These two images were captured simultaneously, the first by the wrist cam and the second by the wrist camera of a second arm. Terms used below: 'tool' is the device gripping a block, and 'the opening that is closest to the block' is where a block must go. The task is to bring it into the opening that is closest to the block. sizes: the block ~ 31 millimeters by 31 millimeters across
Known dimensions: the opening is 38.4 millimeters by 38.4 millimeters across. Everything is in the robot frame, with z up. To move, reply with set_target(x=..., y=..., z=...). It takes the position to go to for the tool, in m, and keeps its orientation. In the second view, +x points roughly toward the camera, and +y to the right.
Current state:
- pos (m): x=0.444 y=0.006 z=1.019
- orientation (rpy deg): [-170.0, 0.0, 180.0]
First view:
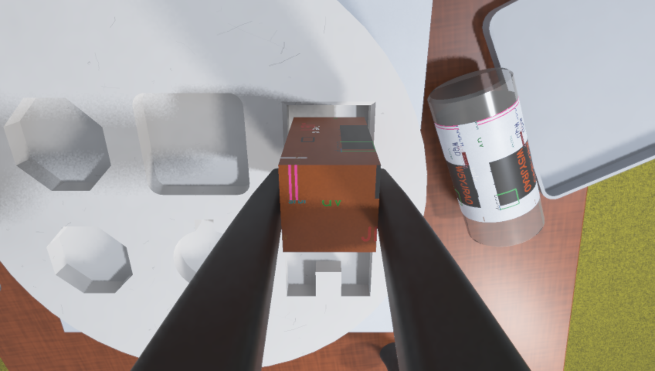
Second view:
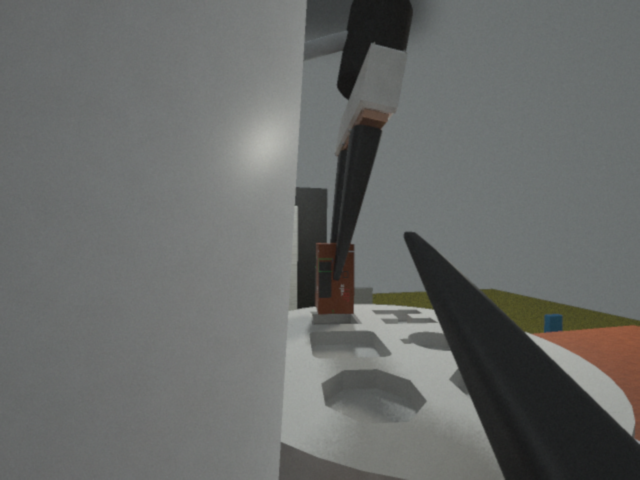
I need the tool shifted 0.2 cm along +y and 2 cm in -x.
set_target(x=0.424, y=0.008, z=1.019)
